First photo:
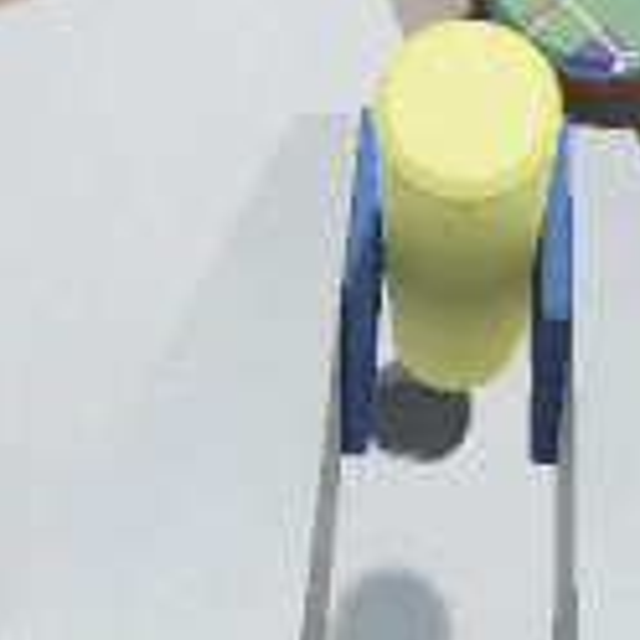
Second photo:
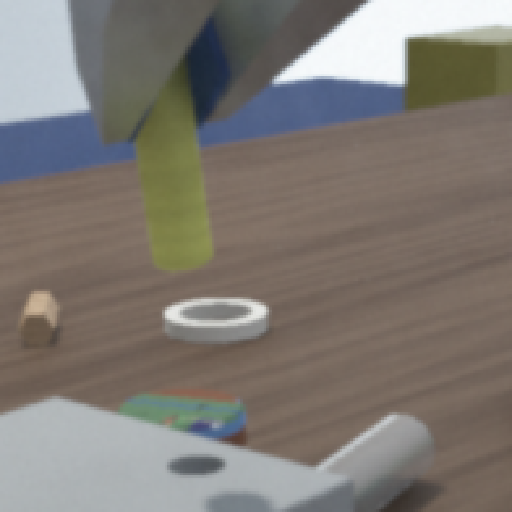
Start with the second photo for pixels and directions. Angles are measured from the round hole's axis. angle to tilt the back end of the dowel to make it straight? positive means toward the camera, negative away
-2°
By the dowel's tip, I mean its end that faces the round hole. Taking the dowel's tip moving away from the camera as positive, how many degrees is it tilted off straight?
2°
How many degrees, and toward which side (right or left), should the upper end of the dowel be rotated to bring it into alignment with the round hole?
6° to the right
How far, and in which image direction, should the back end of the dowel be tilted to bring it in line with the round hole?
6° to the right
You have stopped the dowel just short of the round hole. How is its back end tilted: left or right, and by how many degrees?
Left, 6°
